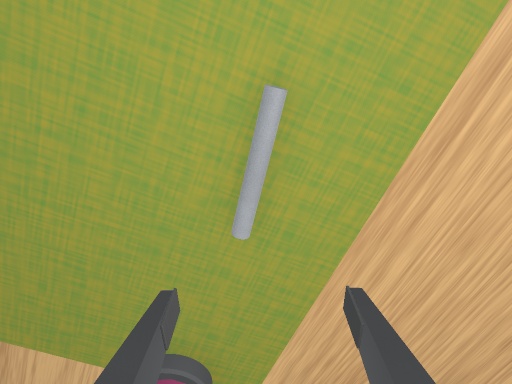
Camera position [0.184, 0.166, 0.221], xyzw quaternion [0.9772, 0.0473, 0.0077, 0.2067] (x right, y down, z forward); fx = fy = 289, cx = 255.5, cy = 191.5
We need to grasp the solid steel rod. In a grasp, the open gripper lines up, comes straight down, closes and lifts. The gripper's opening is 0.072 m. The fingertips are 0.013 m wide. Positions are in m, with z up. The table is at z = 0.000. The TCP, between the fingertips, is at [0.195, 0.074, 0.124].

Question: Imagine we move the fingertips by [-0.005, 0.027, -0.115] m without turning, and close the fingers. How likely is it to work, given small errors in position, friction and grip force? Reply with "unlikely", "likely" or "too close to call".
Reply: too close to call

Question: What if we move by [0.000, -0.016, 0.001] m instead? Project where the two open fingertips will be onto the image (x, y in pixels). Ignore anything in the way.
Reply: [178, 328] and [337, 326]

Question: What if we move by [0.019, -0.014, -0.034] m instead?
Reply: [228, 275] and [355, 273]

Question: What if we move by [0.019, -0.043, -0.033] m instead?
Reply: [224, 314] and [344, 313]

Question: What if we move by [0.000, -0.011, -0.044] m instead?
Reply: [197, 257] and [319, 255]
